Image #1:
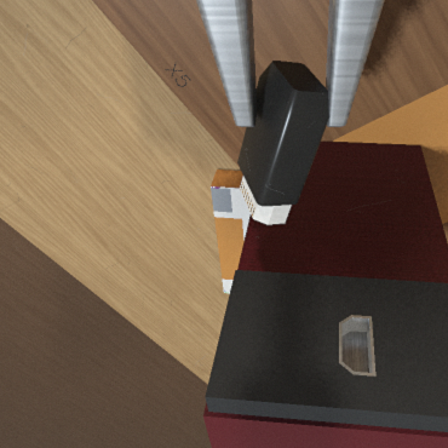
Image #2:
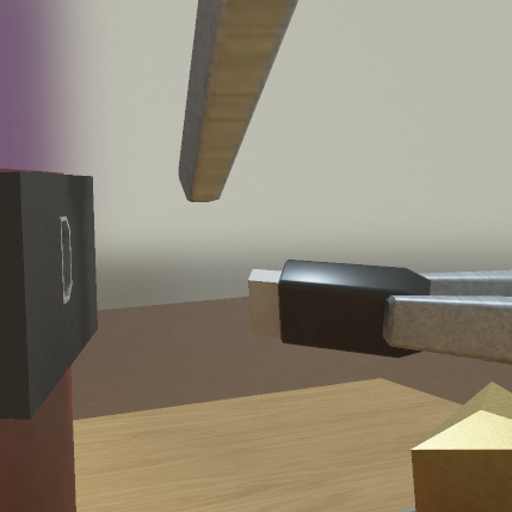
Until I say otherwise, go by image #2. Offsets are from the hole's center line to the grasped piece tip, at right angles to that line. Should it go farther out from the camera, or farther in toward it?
Farther in toward the camera, 35.5 mm.
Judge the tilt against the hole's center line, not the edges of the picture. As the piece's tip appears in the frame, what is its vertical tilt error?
Tip tilted up
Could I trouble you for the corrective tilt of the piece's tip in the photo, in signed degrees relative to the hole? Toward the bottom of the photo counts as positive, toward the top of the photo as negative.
+6°
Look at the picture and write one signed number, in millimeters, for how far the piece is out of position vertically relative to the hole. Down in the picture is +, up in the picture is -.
+11.3 mm
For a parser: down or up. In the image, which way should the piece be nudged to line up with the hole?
up
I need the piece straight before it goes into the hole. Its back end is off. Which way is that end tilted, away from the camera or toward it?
Toward the camera.
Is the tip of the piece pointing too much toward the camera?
No
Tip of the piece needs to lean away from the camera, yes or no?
No
